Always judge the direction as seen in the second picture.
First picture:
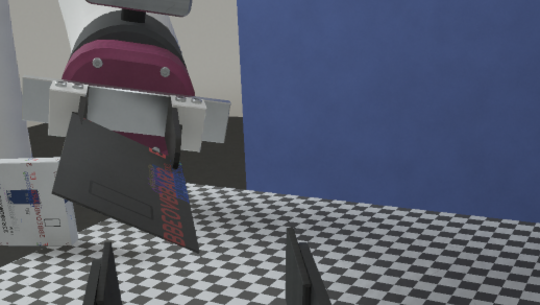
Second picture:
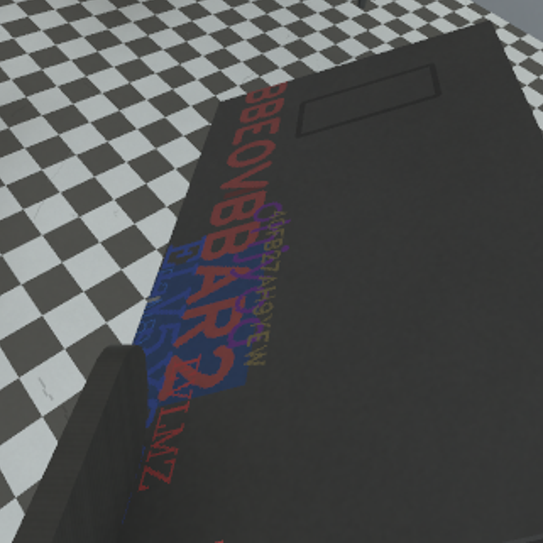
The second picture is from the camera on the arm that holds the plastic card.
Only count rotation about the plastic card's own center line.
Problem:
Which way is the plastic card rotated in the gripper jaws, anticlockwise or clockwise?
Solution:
Anticlockwise
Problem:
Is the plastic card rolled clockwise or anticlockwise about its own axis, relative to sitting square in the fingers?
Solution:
Anticlockwise
